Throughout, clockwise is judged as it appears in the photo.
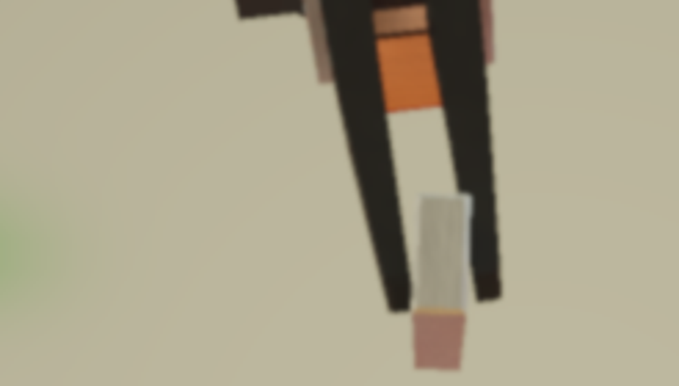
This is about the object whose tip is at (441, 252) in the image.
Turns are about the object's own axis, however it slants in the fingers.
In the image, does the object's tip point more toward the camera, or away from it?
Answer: toward
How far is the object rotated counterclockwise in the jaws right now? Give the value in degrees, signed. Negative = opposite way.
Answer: -10
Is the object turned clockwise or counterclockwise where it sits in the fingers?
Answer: clockwise
